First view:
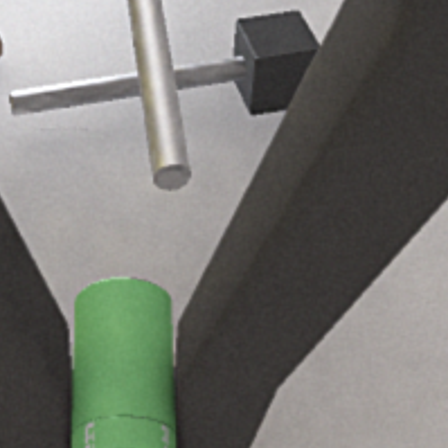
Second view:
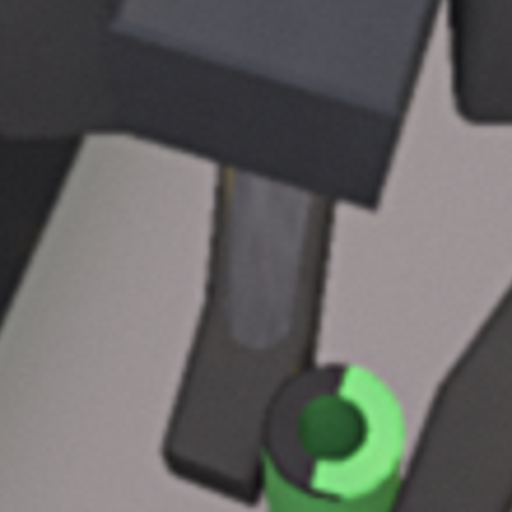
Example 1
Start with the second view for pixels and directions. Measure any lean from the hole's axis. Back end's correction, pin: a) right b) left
b
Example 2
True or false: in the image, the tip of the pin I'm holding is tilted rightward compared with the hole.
False
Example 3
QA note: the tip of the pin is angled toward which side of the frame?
Left
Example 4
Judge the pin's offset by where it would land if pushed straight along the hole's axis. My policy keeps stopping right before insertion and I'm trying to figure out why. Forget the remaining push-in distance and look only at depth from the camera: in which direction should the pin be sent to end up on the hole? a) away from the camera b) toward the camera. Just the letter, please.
b
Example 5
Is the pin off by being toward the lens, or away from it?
Away from the lens, 2.7 mm.
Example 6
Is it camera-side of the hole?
No.
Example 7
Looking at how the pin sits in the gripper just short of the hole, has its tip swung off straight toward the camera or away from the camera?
Its tip has swung 6.9° away from the camera.
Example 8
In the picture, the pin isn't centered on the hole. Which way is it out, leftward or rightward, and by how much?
Leftward, 6.5 mm
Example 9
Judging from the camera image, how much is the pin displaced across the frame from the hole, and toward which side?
6.5 mm toward the left
